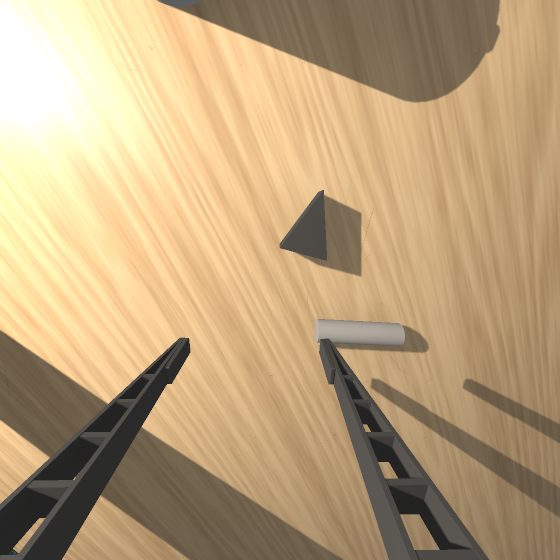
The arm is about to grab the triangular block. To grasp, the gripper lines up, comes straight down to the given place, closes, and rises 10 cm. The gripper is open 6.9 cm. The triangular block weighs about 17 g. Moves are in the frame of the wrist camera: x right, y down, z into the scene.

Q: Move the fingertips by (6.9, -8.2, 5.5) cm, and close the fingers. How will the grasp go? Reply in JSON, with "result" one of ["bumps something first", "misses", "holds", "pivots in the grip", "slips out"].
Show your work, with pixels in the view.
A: Open fingertips: (308, 218) and (397, 219)
Their height above the table: 1.0 cm
Way in: a finger hits the triangular block at (307, 224).
Answer: {"result": "bumps something first"}

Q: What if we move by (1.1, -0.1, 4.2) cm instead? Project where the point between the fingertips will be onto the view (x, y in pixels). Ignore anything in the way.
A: (276, 327)

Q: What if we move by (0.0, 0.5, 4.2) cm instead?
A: (261, 335)
